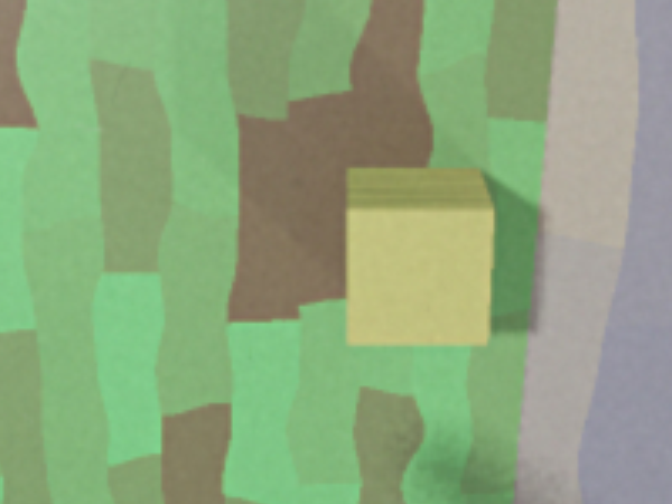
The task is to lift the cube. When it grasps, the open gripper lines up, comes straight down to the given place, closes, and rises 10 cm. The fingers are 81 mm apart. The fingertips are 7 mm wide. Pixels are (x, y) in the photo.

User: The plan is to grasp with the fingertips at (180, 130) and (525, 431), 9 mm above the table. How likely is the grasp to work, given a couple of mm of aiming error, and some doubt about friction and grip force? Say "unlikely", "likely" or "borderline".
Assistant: unlikely
